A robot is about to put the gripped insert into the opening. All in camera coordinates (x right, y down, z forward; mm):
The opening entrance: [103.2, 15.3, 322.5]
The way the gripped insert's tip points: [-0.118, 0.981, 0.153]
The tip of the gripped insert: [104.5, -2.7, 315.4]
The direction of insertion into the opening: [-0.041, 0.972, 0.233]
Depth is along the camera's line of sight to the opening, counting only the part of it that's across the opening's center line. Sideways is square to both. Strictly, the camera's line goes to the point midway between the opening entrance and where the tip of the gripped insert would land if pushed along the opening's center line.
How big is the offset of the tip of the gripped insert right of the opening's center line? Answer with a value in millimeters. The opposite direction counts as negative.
1.3
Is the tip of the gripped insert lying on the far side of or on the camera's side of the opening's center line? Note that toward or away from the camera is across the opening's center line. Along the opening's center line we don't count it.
camera's side
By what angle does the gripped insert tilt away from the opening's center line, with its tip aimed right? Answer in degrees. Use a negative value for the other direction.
-3
